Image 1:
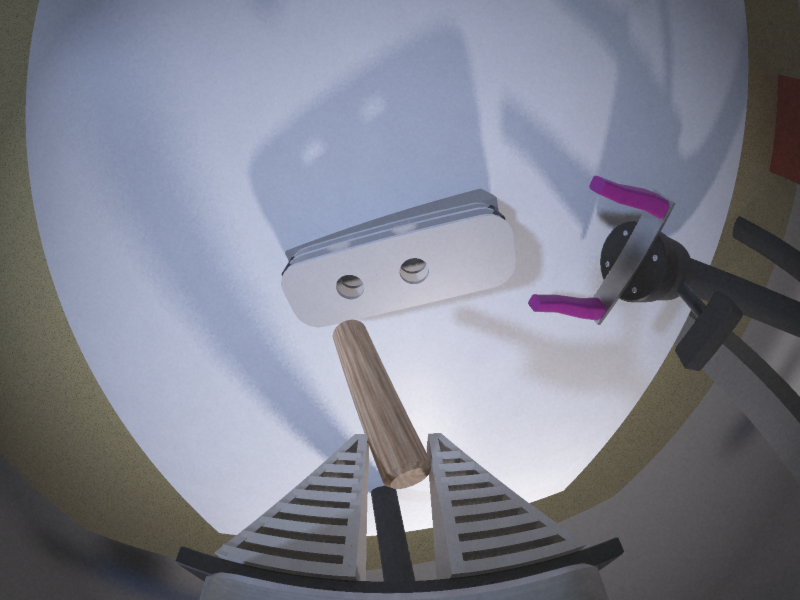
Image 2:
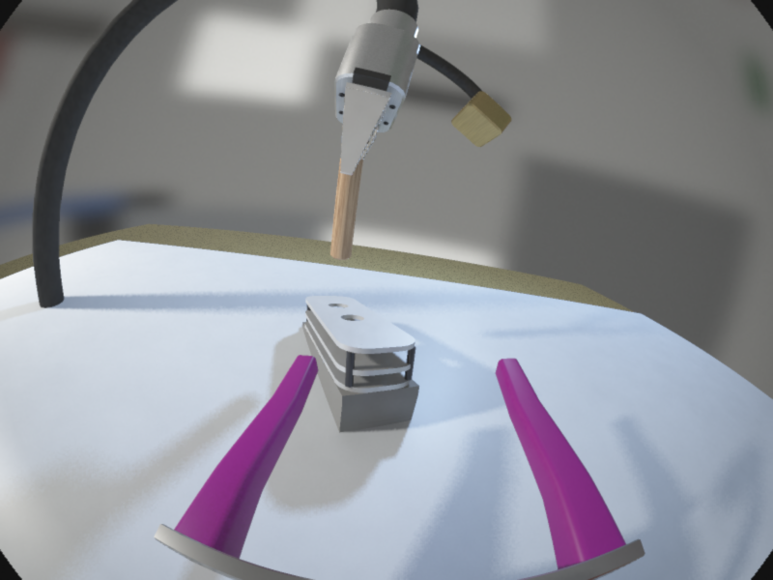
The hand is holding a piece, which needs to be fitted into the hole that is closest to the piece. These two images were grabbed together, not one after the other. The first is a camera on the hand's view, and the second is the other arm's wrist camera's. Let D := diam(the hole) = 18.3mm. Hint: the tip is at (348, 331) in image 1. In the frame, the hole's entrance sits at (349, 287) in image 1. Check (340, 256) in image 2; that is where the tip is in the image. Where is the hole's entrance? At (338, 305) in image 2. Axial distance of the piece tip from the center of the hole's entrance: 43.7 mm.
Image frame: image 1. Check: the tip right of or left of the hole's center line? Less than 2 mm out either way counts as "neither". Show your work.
Tip at (348, 331), hole at (349, 287)
Gap along the axis ≈ 43.7 mm
Pushed straight in, it lands at (356, 288)
Its miss has a component of 6.5 px right
Scale that way ≈ 1.57 px/mm
Offset = 6.5 / 1.57 = 4.1 mm
=> Right
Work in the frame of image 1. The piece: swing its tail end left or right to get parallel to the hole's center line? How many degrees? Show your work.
Tip at (348, 331)
50 mm back along its center line: (377, 403)
If it were straight, that would be at (337, 409)
The difference has a component of 38.7 px right
At about 2.47 px/mm, that's 38.7 / 2.47 = 15.7 mm
Its tail end leans asin(15.7 / 50) = 18° that way, so its tip points left
=> 18 degrees left
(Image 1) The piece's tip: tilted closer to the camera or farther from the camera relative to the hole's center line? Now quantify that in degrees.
6 degrees farther
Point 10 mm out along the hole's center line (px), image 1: (348, 295)
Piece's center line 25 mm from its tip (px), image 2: (343, 229)
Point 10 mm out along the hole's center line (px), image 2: (338, 294)
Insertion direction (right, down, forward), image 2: [-0.09, 0.98, 0.15]
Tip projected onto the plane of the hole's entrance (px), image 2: (337, 306)
